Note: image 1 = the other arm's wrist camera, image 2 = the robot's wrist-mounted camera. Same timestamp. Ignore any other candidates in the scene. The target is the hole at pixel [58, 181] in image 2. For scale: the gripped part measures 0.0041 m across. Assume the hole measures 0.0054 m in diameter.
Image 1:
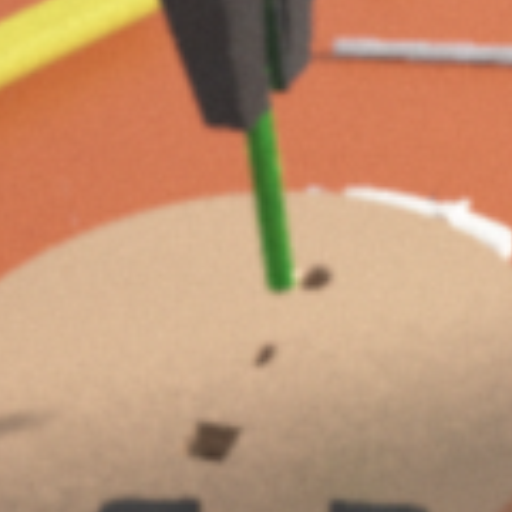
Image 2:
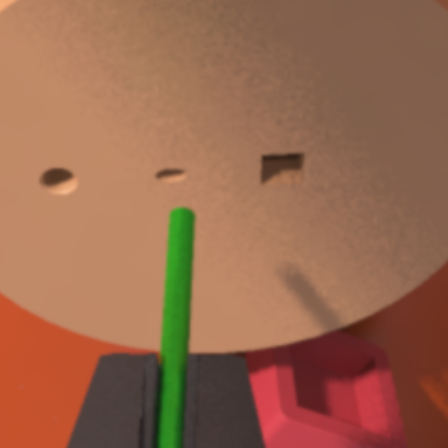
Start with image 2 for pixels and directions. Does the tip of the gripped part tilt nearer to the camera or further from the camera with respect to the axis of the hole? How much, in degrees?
1° nearer
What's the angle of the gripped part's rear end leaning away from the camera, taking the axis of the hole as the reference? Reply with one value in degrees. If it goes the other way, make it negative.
1
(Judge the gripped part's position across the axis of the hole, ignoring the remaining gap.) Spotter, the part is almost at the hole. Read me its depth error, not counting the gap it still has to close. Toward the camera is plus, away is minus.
+7.8 mm
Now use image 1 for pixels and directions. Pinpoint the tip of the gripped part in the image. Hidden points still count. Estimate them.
(281, 285)
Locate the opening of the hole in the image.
(312, 277)
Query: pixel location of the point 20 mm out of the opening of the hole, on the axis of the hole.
(293, 166)
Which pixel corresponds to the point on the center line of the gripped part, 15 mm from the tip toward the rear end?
(267, 189)
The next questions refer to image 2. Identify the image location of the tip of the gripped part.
(182, 216)
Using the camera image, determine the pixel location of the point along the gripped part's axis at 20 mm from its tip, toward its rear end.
(176, 319)
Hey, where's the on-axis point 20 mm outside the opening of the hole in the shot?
(54, 273)
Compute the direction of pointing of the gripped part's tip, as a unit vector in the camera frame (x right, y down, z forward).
[0.01, -0.81, 0.59]
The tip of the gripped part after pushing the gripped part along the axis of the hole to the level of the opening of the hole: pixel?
(179, 149)
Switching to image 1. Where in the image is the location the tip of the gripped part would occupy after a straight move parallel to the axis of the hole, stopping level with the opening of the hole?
(296, 368)
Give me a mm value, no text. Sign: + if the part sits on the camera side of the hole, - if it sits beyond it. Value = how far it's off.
20.7
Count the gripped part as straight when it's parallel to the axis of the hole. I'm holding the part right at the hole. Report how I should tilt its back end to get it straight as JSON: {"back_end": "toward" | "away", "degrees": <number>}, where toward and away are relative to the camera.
{"back_end": "toward", "degrees": 4}
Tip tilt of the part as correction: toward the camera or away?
As correction, the tip should be tilted 4° away from the camera.
